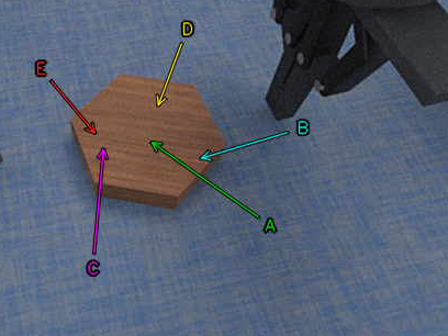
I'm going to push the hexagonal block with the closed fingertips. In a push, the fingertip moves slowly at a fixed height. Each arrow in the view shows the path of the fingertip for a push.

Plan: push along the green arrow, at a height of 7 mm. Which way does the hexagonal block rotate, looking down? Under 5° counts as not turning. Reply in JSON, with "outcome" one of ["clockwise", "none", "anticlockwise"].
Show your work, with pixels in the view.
The push goes from (258, 217) to (152, 142).
In the view, it goes mostly left.
The center of mass is at (146, 138).
The push's line passes through the center of mass.
Pushing left, through the center of mass, slides it with almost no turn.
Answer: {"outcome": "none"}
